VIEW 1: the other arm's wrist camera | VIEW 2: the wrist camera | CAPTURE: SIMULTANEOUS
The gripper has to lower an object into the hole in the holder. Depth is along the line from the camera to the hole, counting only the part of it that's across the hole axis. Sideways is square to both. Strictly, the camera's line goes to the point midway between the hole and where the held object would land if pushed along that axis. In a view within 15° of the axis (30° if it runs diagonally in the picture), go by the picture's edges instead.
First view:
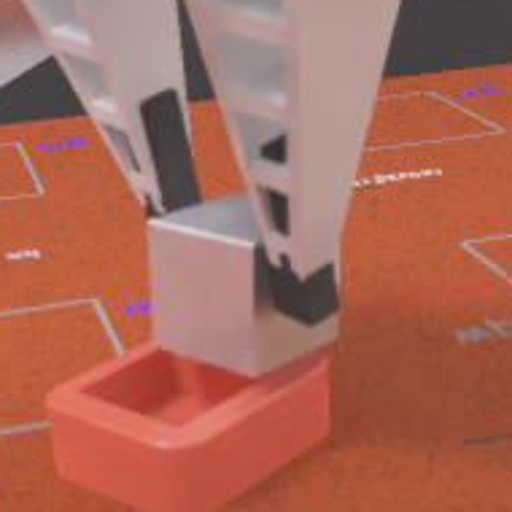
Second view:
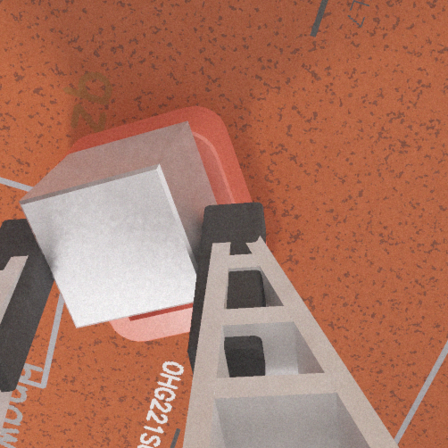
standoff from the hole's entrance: 2.8 mm
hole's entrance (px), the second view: (163, 260)
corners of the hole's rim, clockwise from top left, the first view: (75, 391), (170, 343), (272, 374), (178, 428)
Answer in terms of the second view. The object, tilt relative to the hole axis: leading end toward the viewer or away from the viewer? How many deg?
3° away
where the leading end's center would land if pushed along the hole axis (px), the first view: (246, 356)
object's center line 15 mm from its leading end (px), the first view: (244, 273)
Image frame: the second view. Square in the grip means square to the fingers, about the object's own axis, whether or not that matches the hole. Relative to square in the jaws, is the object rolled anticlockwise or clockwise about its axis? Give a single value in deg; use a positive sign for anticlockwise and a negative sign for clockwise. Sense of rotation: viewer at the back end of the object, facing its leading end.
12
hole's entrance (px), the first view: (174, 382)
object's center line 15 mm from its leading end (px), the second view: (131, 224)
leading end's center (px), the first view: (245, 344)
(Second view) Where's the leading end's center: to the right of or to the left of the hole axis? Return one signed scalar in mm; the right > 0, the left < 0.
-8.2
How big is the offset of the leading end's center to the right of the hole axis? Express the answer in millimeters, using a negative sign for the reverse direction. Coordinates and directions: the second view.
-8.2
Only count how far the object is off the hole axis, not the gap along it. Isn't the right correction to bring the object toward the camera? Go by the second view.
No
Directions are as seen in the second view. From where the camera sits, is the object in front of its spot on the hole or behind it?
in front
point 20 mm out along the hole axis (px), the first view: (165, 287)
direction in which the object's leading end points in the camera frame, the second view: [0.11, -0.37, 0.92]
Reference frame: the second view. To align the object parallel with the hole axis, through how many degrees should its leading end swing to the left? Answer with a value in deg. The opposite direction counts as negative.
3
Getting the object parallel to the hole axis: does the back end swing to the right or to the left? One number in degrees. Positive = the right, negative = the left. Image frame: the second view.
3
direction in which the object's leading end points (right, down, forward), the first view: [0.01, 0.87, 0.48]
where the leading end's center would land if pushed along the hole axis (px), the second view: (153, 189)
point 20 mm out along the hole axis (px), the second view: (143, 312)
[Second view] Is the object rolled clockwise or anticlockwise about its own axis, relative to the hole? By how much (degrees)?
0°
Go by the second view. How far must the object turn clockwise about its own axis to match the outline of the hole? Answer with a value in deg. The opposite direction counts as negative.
0
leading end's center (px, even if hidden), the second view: (150, 194)
